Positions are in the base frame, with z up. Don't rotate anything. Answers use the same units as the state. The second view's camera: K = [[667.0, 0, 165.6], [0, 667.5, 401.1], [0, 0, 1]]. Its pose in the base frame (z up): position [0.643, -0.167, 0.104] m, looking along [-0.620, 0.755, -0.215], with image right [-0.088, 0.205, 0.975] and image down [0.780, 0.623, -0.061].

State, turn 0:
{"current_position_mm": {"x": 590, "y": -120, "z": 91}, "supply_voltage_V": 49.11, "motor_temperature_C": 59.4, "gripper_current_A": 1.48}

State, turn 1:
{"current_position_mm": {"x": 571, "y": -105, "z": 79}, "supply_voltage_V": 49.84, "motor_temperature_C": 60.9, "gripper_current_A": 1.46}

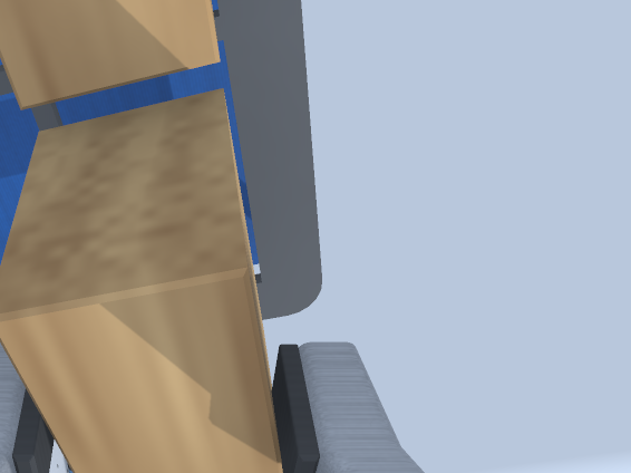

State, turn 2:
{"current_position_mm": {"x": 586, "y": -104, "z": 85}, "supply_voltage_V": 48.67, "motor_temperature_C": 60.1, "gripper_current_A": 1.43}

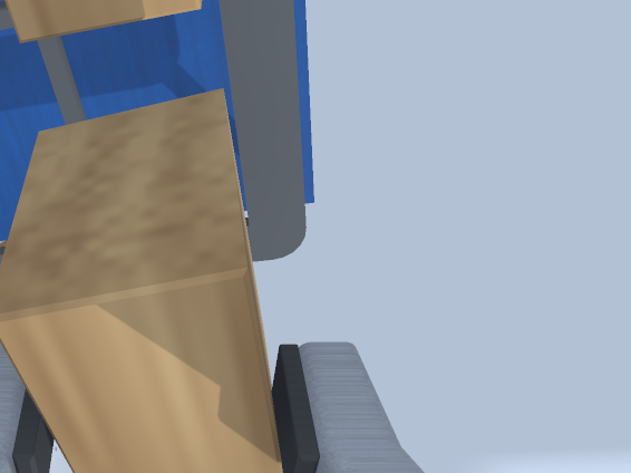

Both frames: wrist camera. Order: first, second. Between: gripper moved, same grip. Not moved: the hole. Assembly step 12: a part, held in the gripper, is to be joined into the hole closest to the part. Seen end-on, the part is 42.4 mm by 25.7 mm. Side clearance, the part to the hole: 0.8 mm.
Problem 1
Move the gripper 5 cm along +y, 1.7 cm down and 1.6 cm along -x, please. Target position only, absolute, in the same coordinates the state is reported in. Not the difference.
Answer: {"x": 570, "y": -54, "z": 68}
